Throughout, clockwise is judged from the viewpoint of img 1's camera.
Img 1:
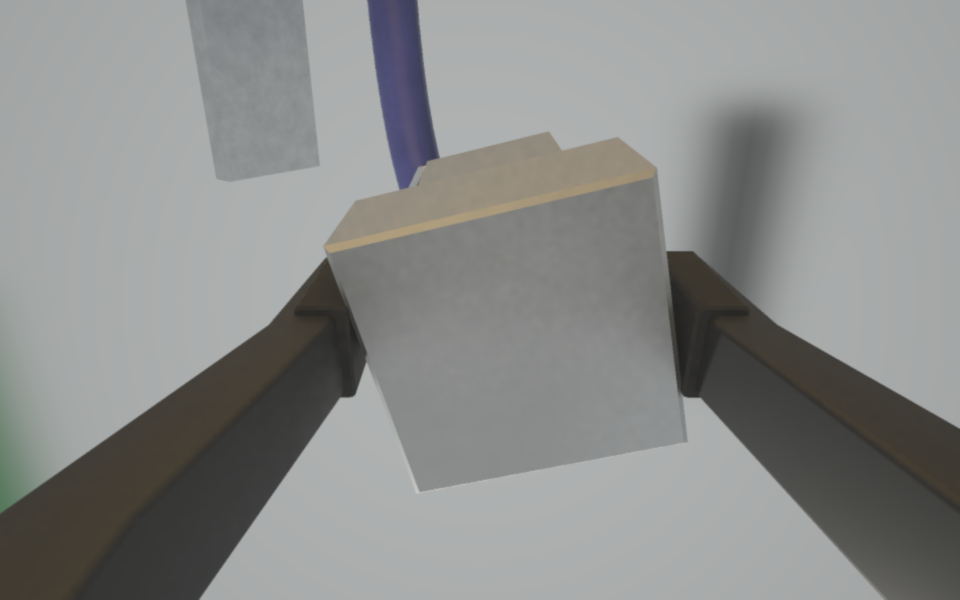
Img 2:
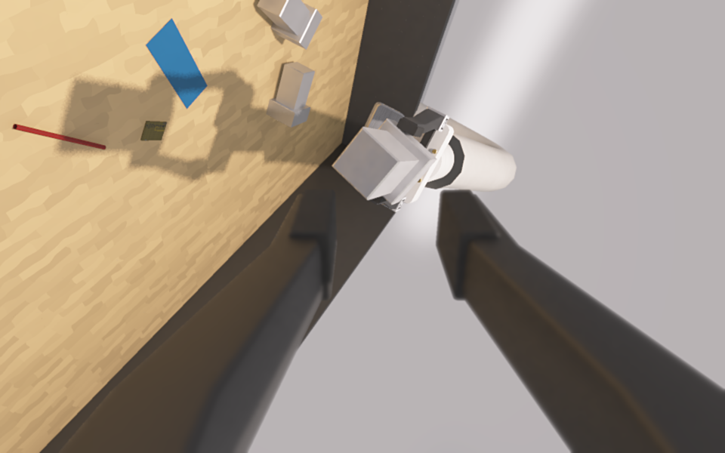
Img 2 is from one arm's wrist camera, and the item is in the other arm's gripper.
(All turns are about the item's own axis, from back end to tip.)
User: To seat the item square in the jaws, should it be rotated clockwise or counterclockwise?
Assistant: Clockwise
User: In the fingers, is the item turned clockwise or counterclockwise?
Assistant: Counterclockwise
